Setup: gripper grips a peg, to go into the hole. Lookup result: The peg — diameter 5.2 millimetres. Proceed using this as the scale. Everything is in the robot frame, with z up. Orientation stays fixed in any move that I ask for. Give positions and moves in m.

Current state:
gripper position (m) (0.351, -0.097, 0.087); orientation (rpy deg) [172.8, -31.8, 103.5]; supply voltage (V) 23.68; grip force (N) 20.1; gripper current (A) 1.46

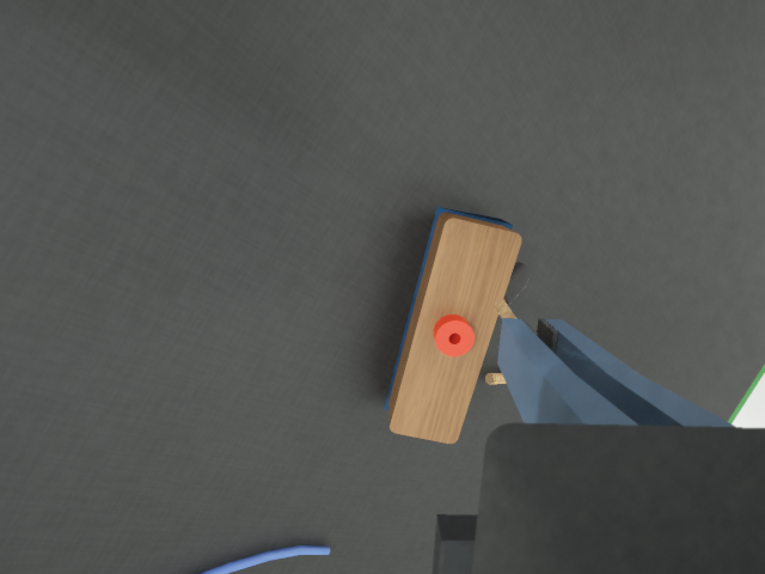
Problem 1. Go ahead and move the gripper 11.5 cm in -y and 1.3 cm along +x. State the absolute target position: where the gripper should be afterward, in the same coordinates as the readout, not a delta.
(0.364, -0.212, 0.087)
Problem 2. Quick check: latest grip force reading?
20.1 N
